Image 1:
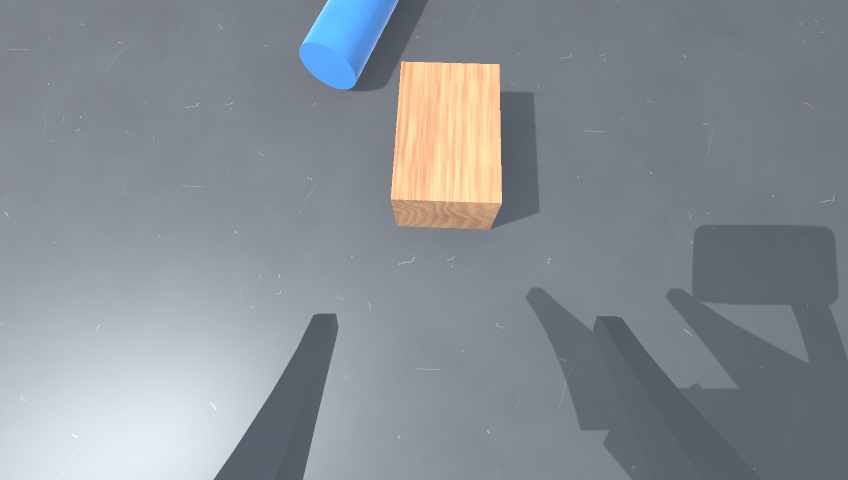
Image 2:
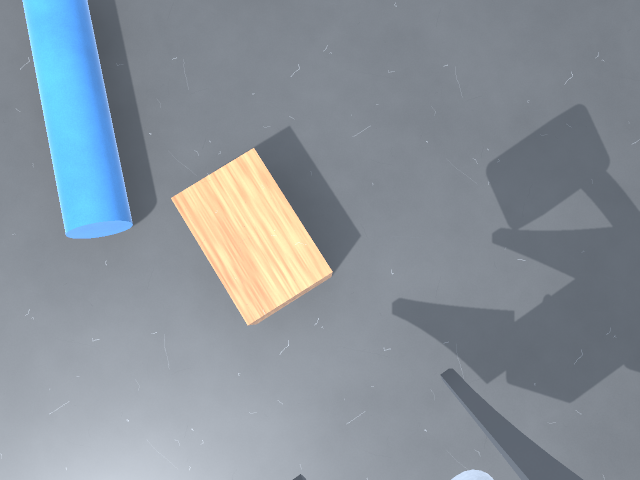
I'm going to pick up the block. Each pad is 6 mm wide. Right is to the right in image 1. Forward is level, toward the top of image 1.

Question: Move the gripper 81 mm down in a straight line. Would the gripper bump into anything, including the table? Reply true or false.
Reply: false
